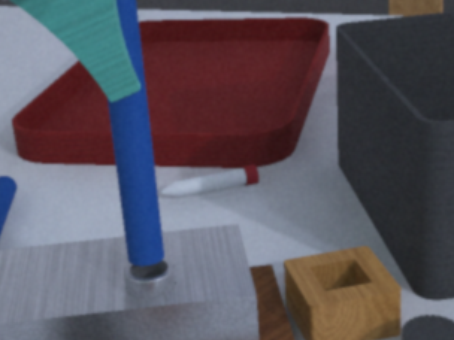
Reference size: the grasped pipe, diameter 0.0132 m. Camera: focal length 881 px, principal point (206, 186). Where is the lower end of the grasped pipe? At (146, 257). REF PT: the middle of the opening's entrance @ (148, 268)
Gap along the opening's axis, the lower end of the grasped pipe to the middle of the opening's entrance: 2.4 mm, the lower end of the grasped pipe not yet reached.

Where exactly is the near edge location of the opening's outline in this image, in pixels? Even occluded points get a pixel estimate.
(149, 278)
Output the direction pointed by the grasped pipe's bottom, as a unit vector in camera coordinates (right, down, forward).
[0.08, 0.93, 0.35]
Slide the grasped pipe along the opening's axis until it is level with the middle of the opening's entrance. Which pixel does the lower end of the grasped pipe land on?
(146, 263)
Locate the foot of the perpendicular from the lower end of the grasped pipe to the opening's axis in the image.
(148, 262)
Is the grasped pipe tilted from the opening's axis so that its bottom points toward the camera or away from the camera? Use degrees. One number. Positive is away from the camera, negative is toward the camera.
-4.6
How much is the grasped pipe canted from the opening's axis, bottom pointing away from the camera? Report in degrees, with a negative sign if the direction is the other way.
-4.6
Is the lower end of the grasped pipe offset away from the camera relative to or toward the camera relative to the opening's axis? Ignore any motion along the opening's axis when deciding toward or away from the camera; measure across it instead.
away
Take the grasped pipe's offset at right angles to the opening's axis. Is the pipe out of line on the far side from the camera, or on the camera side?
On the far side from the camera, 3 mm.
